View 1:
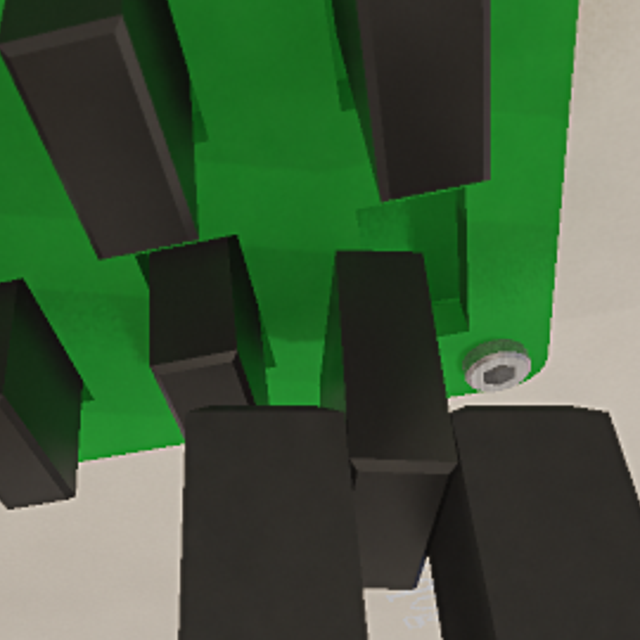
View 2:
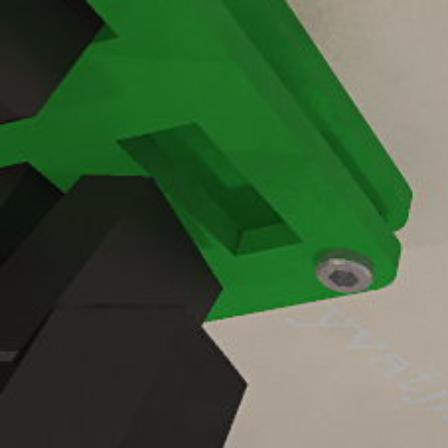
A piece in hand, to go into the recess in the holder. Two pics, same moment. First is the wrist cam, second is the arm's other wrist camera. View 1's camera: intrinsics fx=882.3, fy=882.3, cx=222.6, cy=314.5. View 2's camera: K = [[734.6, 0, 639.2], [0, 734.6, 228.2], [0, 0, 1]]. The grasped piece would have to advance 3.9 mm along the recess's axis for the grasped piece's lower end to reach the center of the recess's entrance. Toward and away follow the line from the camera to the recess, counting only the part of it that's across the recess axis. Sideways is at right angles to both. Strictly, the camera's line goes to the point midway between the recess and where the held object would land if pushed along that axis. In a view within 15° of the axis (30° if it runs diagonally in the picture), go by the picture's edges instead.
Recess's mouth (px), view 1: [417, 275]
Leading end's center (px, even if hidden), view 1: [366, 318]
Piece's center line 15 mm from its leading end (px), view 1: [379, 457]
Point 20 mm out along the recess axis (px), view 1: [469, 463]
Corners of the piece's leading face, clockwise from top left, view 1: [341, 250], [413, 252], [388, 377], [325, 375]
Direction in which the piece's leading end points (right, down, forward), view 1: [0.05, -0.71, 0.70]
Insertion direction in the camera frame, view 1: [-0.06, -0.75, 0.66]
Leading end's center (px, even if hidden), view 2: [160, 231]
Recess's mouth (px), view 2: [217, 195]
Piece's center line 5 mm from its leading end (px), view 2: [136, 266]
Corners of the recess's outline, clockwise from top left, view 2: [114, 141], [195, 122], [304, 242], [234, 256]
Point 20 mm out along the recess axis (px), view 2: [147, 352]
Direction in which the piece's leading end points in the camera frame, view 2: [0.05, -0.71, 0.70]
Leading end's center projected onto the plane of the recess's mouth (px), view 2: [174, 205]
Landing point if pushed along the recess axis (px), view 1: [359, 286]
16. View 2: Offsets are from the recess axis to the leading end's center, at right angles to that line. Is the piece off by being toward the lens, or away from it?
Away from the lens, 4 mm.
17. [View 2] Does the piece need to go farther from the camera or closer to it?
Closer to the camera, by 4 mm.
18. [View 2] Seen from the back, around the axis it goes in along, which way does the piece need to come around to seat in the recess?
Counterclockwise
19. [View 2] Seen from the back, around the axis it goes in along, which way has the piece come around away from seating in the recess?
Clockwise
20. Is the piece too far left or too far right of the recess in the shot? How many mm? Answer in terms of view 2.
Left, 3 mm
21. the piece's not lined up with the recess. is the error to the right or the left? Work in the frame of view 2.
to the left
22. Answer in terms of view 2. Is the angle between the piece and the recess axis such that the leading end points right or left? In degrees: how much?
Right, 7°
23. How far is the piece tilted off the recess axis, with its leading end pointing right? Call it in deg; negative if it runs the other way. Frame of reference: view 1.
5
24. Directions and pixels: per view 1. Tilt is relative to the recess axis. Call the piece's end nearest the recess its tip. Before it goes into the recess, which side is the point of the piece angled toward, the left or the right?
It's angled toward the right.
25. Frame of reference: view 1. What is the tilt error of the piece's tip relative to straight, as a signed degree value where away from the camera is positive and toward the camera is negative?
+5°
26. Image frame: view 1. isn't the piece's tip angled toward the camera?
no
